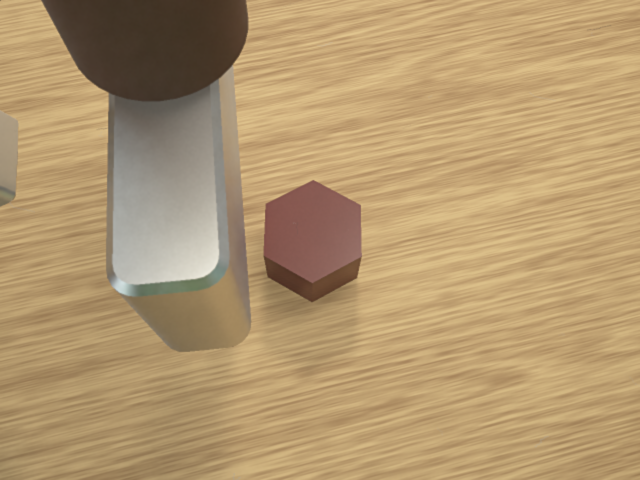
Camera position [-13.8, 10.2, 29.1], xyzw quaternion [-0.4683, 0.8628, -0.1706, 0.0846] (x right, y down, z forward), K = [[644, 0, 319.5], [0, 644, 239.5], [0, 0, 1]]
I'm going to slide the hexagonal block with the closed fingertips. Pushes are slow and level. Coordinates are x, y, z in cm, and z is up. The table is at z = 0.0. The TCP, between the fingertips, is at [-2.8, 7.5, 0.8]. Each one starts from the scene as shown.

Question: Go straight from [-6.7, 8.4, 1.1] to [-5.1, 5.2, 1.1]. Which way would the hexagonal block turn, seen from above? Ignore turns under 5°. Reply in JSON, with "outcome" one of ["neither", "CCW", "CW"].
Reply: {"outcome": "neither"}

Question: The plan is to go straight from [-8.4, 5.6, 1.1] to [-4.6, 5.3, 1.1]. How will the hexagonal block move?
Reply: It slides, and turns clockwise by about 35° (seen from above).

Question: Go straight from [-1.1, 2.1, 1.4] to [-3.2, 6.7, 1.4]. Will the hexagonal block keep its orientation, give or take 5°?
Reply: No

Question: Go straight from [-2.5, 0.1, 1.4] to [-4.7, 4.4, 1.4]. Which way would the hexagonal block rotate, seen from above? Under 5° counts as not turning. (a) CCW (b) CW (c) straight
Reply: c
